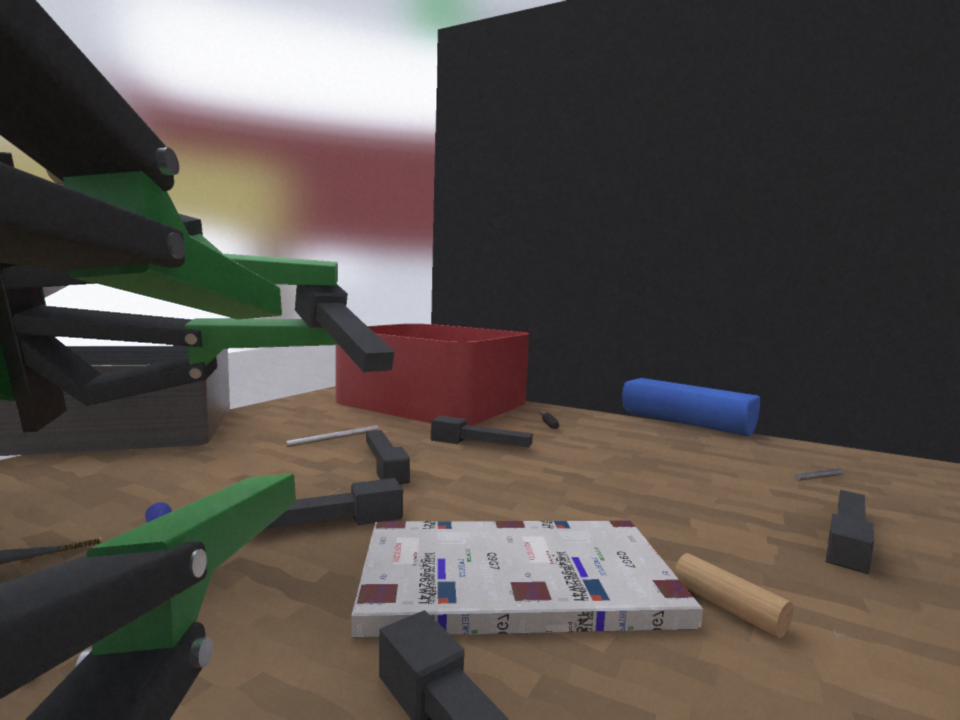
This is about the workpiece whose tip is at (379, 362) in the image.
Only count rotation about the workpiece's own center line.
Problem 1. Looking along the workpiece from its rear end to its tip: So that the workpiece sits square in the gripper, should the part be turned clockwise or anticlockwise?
clockwise
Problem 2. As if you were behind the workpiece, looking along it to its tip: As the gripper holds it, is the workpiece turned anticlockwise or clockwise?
anticlockwise
